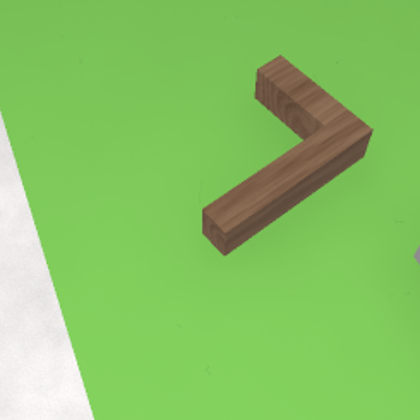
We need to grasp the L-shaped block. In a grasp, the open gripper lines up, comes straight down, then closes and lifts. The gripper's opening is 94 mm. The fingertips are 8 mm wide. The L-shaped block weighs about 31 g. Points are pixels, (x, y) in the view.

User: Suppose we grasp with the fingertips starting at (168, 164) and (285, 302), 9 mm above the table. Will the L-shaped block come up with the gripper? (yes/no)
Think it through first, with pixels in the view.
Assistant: Way in: clear.
The fingers overlap it by 12 mm from their tips.
Width at the pads: 17 mm
Once gripped, the pads press on it head-on.
Weight: about 31 g
Center of mass: (292, 152), 56 mm horizontally from the middle of where it's gripped
The pads can hold that.
Answer: yes
